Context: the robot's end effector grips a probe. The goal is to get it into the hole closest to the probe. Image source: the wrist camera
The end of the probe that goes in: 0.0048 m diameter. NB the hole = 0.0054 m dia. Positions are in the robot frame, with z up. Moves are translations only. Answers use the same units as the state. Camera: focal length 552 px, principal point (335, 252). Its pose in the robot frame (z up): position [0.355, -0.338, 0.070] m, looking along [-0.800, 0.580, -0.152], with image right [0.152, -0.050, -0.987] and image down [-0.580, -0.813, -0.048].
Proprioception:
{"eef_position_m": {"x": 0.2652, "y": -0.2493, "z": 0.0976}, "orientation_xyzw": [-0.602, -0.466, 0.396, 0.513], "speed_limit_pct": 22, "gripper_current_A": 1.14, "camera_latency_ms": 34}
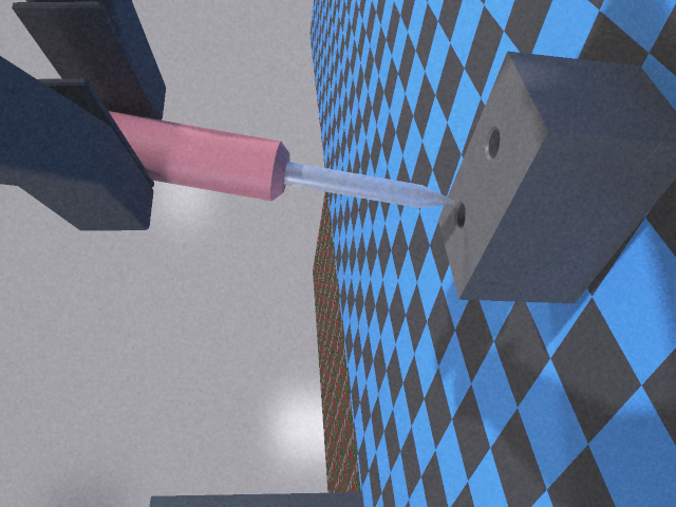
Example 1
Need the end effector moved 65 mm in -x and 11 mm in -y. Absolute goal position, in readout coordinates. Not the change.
{"x": 0.2002, "y": -0.2603, "z": 0.0976}
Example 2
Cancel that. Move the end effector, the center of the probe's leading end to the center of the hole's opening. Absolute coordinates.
{"x": 0.2620, "y": -0.2502, "z": 0.0955}
